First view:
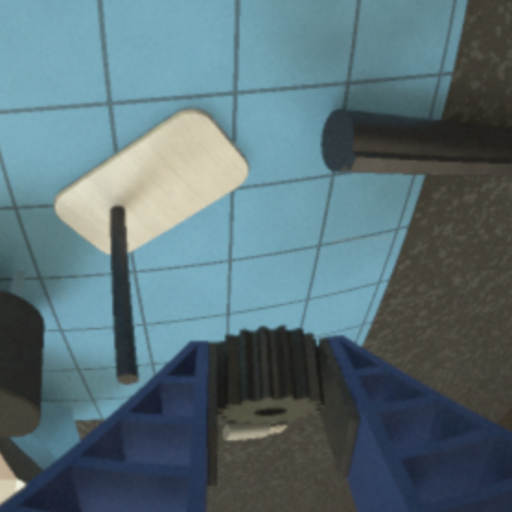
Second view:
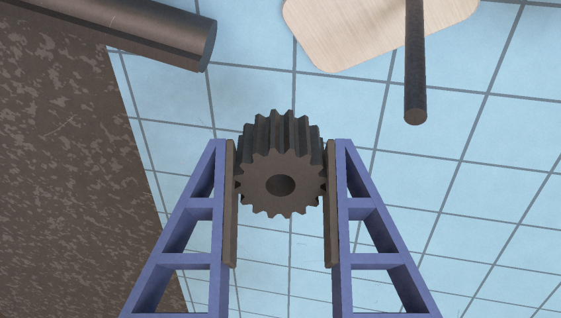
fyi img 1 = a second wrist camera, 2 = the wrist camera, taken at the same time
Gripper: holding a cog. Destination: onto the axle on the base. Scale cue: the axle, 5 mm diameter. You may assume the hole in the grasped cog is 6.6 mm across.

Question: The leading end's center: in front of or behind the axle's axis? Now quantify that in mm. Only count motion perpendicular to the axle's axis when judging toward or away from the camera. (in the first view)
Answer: In front, 10 mm

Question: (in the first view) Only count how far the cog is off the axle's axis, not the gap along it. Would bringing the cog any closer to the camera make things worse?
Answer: Yes

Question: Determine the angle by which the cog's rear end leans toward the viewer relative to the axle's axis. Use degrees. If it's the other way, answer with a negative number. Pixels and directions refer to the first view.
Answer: -8

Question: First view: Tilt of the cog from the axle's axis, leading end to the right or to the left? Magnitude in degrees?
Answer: Right, 11 deg

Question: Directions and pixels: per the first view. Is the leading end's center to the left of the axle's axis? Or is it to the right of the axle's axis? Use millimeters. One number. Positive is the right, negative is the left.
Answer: +31

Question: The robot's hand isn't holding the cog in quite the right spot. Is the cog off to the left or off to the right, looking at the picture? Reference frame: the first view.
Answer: It's off to the right.
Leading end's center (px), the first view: [266, 345]
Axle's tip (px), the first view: [128, 379]
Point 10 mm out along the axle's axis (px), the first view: [131, 418]
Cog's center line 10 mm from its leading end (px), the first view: [269, 389]
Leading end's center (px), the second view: [280, 144]
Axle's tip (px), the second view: [415, 117]
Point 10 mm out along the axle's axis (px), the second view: [415, 148]
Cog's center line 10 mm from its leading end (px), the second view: [280, 171]
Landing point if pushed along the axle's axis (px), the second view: [282, 137]
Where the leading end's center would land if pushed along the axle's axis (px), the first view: [263, 336]

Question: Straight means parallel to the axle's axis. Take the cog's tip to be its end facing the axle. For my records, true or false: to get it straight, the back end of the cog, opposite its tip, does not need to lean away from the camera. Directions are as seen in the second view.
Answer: False

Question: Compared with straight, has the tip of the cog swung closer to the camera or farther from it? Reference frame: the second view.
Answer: farther

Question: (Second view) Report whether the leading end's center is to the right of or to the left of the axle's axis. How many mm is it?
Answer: Left, 30 mm

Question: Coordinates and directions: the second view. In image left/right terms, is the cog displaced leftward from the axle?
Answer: Yes
